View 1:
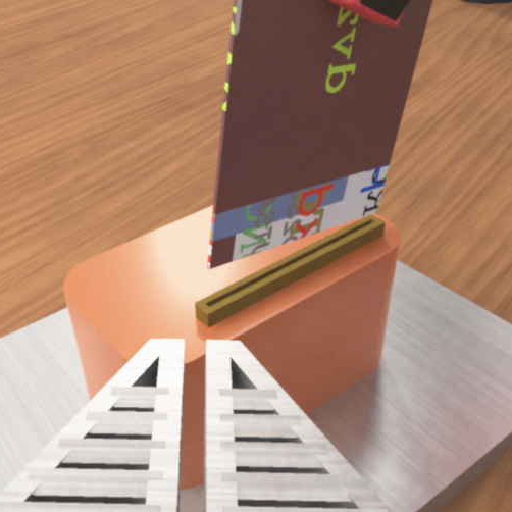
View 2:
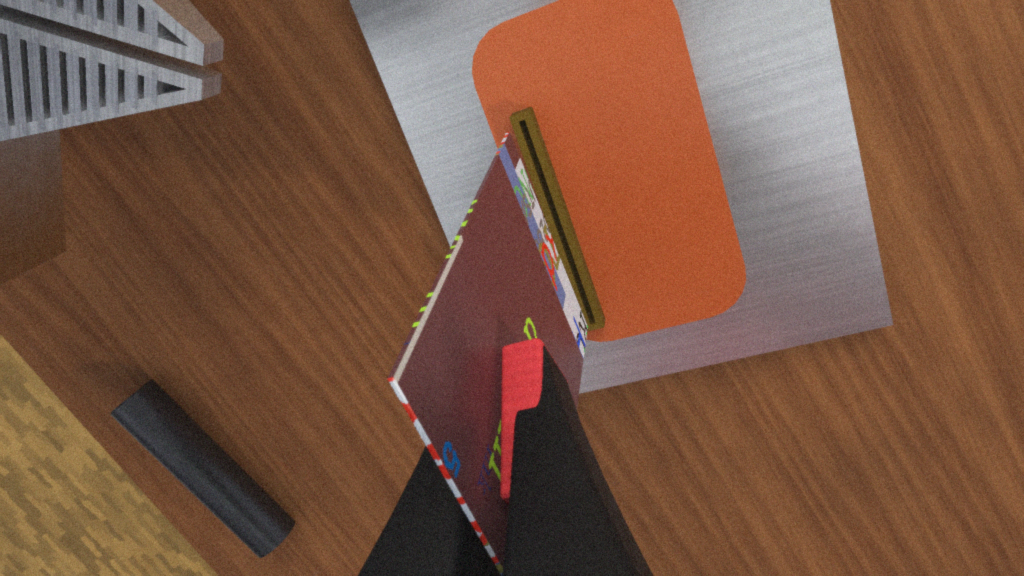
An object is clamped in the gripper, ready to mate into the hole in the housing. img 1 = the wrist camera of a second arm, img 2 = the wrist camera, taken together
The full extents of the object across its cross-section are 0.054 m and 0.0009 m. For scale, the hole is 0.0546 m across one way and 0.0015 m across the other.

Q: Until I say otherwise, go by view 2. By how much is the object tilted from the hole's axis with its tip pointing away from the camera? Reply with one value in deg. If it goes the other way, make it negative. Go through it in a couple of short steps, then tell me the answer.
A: Tip at (549, 236)
50 mm back along its center line: (516, 366)
If it were straight, that would be at (513, 332)
The difference has a component of 32.5 px away from the camera
At about 4.89 px/mm, that's 32.5 / 4.89 = 6.6 mm
Its tail end leans asin(6.6 / 50) = 8° that way, so its tip points towards the camera
=> -8
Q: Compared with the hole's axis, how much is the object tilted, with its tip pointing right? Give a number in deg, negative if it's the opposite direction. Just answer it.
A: -3
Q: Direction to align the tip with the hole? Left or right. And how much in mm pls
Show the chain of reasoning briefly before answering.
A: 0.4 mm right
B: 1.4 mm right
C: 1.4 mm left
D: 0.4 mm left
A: Tip at (549, 236), hole at (559, 227)
Gap along the axis ≈ 7.2 mm
Pushed straight in, it lands at (553, 226)
Its miss has a component of 5.7 px left
Scale that way ≈ 4.08 px/mm
Offset = 5.7 / 4.08 = 1.4 mm
=> B
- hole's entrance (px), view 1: (296, 259)
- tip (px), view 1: (299, 238)
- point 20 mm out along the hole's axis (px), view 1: (299, 187)
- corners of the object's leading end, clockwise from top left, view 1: (211, 266), (370, 212), (373, 214), (214, 268)
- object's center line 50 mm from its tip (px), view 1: (342, 15)
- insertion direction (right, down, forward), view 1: [0.06, 0.79, 0.61]
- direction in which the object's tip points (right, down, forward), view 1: [-0.08, 0.82, 0.57]
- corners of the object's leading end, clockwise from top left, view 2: (508, 138), (512, 136), (586, 321), (582, 322)
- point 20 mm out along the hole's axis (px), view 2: (548, 256)
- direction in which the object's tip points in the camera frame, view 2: [0.16, -0.53, 0.83]
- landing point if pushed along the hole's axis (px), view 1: (298, 262)
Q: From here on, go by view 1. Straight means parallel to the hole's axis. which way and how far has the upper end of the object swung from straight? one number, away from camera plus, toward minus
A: +4°
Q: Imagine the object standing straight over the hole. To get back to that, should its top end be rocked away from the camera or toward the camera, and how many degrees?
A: Toward the camera, 4 degrees.
